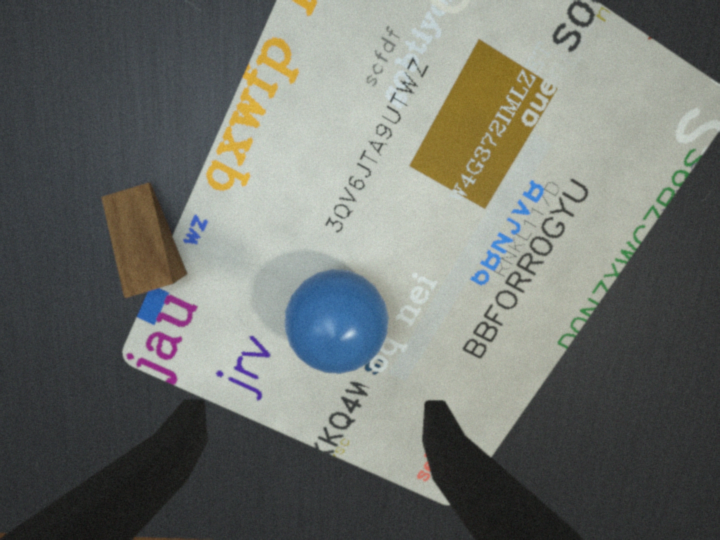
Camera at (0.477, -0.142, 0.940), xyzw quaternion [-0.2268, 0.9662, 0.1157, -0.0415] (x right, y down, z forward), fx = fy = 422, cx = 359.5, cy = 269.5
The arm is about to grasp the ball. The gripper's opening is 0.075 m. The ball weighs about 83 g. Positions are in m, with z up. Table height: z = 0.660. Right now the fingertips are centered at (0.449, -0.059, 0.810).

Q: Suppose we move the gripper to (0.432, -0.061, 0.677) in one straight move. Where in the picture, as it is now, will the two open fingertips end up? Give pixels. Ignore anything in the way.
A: (297, 308) and (412, 309)

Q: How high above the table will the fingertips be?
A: 0.017 m

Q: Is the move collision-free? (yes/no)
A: no

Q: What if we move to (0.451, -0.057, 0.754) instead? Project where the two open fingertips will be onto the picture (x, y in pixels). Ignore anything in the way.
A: (239, 353) and (397, 354)
